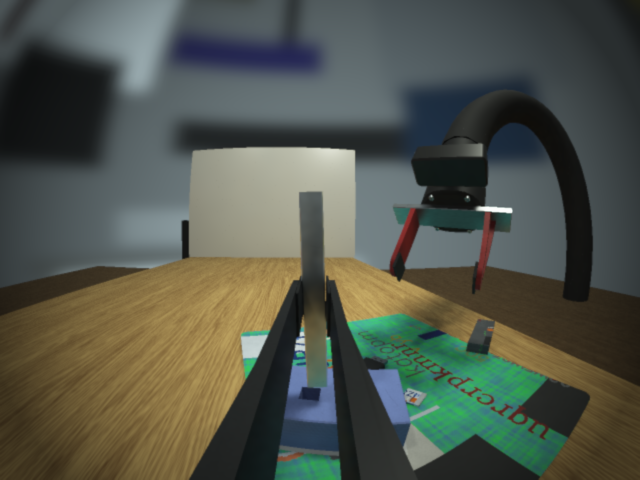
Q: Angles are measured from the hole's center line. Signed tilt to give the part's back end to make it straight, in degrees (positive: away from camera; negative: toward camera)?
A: -4°
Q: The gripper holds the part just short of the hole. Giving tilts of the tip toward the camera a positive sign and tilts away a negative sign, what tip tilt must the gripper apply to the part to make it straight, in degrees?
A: -4°
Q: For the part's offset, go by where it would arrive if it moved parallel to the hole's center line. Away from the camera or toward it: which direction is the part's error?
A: Toward the camera.
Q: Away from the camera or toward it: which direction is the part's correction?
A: Away from the camera.
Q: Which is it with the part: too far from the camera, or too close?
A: Too close to the camera, 4 mm.
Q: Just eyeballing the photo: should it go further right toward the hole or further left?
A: It should go further left.
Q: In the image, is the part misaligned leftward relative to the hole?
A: No
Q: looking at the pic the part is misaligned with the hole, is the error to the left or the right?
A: to the right
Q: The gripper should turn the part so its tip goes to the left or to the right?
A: So the tip goes to the left.
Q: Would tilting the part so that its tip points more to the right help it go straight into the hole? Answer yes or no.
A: no
